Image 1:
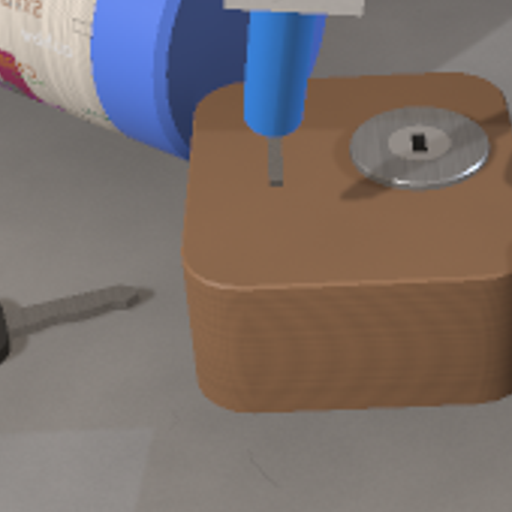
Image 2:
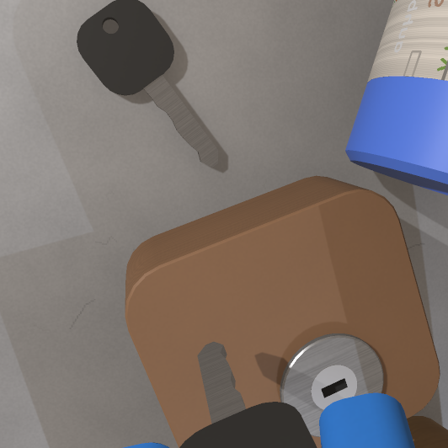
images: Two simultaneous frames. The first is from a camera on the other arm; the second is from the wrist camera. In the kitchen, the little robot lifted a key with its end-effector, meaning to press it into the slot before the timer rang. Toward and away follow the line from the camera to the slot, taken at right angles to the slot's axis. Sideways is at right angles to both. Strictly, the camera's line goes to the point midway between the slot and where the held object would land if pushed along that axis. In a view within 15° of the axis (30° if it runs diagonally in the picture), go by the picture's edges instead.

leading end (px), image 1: (276, 183)
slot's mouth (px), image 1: (419, 142)
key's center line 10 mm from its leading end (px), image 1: (274, 138)
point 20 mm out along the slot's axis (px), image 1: (419, 54)
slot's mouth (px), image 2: (334, 387)
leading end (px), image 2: (211, 347)
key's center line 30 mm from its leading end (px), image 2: (235, 434)
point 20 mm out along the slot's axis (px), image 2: (369, 434)
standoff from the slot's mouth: 9 mm
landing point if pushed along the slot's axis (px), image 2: (205, 331)
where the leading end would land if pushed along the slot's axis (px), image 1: (279, 223)
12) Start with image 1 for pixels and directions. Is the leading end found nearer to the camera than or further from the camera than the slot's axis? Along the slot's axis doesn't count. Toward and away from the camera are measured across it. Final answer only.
nearer
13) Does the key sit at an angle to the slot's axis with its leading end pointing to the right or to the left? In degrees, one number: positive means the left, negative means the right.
2
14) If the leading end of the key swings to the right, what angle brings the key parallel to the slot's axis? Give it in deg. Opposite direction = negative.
2
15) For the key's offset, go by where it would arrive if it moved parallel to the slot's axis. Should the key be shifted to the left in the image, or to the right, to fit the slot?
It should be shifted to the right.
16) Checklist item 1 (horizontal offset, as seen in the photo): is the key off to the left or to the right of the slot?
Left
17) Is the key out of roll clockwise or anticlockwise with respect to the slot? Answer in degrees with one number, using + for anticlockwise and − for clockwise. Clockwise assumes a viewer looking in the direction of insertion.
0
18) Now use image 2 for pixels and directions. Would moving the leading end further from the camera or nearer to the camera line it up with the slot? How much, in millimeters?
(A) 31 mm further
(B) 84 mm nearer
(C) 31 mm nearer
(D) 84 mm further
A
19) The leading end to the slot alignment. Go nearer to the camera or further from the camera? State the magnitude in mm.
further, 31 mm
